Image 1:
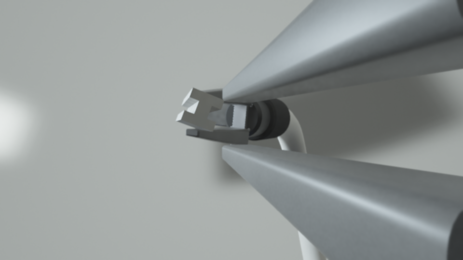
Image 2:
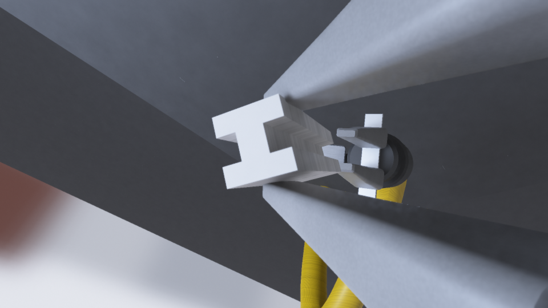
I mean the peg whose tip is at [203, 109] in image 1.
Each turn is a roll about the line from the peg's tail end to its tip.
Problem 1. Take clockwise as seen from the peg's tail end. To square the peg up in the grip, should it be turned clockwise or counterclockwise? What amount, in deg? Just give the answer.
Clockwise, 16°
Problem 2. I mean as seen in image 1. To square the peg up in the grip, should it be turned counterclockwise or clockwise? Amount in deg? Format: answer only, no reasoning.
Counterclockwise, 16°
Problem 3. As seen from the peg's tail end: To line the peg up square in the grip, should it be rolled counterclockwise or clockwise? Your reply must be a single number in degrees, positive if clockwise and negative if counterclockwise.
16
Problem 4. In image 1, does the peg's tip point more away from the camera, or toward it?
Toward
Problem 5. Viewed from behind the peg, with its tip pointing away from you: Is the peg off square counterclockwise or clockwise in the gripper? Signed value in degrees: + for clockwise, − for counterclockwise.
-16
